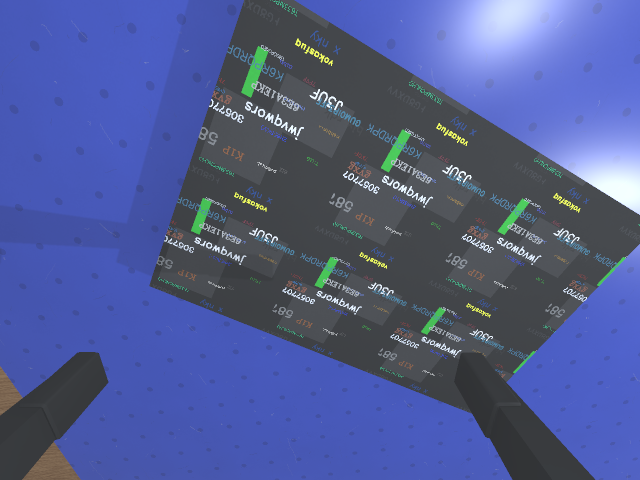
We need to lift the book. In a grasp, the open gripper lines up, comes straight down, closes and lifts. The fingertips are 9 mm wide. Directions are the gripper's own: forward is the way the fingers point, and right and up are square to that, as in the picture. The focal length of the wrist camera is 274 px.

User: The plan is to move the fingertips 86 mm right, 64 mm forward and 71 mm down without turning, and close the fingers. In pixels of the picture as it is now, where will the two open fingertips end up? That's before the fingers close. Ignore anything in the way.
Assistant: (354, 376) and (525, 376)

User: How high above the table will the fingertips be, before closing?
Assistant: 10 mm

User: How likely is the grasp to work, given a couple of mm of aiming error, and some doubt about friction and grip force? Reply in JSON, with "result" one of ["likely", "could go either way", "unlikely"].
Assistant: {"result": "unlikely"}

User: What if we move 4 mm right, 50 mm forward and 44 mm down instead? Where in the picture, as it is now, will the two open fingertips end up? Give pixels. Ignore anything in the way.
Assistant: (205, 358) and (404, 358)
